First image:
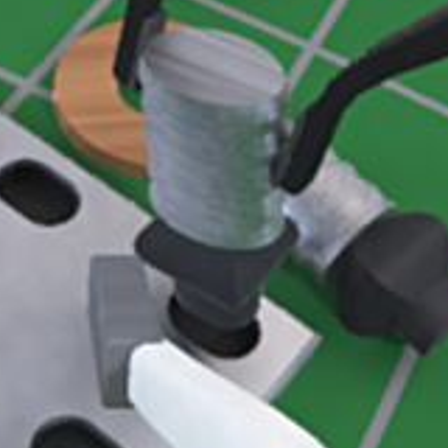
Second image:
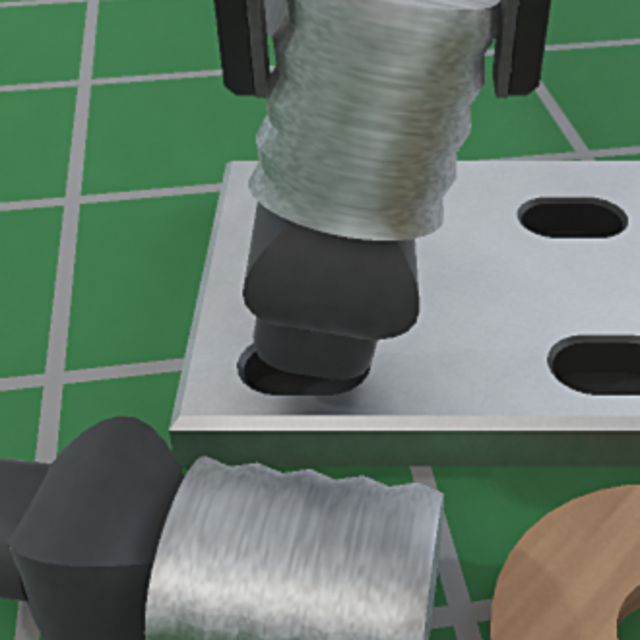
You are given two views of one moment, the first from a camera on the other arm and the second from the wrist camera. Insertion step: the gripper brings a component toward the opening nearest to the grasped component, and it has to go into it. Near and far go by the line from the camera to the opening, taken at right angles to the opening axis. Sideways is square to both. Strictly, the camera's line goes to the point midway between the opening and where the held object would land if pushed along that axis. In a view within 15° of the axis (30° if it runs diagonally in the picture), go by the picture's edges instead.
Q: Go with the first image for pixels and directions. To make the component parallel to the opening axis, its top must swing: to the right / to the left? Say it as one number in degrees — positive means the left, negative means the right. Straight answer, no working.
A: -11

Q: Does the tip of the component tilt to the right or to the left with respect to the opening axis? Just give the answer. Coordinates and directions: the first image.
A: right

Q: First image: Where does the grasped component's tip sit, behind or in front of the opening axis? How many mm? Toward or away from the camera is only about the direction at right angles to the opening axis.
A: behind, 2.3 mm

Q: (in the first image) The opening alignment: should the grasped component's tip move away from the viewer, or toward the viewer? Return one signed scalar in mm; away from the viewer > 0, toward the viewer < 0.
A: -2.3

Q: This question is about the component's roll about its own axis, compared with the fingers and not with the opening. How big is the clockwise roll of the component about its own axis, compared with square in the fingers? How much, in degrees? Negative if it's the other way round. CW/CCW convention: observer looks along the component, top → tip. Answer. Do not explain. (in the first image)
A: 0

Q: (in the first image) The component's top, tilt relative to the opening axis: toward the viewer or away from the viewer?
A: away

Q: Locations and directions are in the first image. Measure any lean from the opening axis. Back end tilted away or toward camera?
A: away
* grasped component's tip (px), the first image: x=217, y=299
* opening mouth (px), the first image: x=214, y=319
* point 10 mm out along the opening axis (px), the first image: x=222, y=294
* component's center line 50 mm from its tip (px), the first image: x=214, y=118
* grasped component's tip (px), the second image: x=312, y=350
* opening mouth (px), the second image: x=304, y=364
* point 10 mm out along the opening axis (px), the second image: x=301, y=316
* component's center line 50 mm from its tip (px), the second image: x=378, y=63
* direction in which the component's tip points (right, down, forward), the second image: [-0.20, 0.80, 0.56]
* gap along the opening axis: 4.4 mm
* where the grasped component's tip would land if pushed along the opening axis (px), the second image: x=313, y=371
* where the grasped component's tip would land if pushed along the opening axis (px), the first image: x=213, y=310

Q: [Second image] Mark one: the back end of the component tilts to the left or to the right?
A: right

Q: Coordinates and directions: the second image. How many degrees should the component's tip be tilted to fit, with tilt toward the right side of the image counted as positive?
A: 12°
